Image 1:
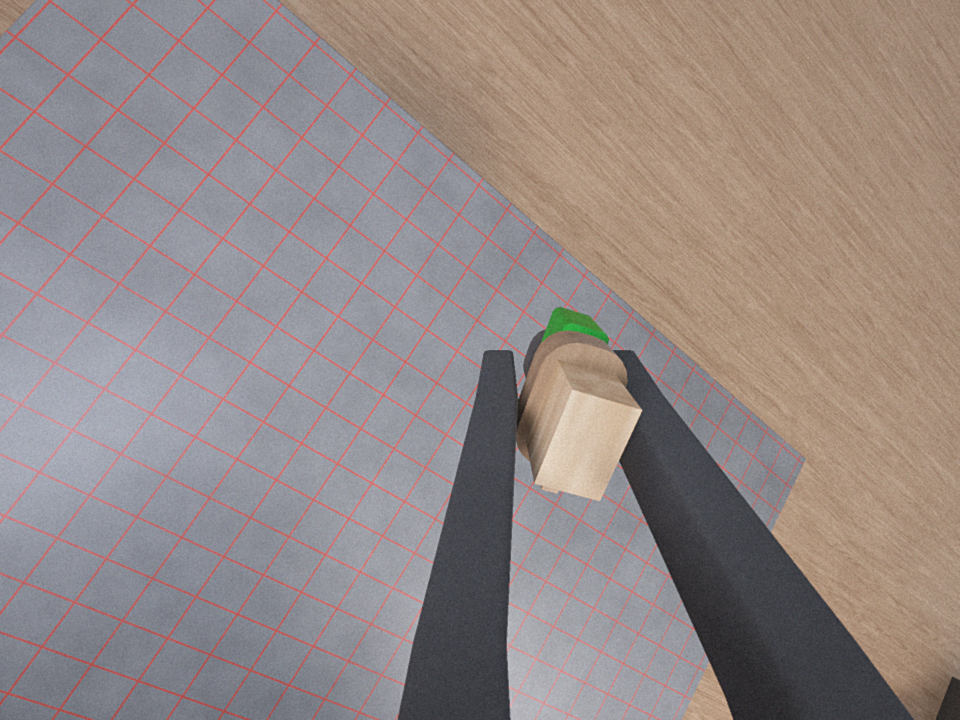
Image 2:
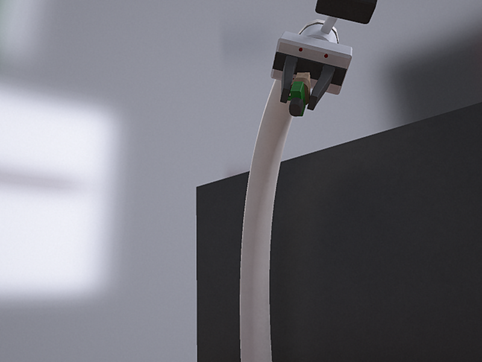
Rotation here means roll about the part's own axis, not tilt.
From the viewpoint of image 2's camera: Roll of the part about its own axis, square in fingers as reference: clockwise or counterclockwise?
counterclockwise
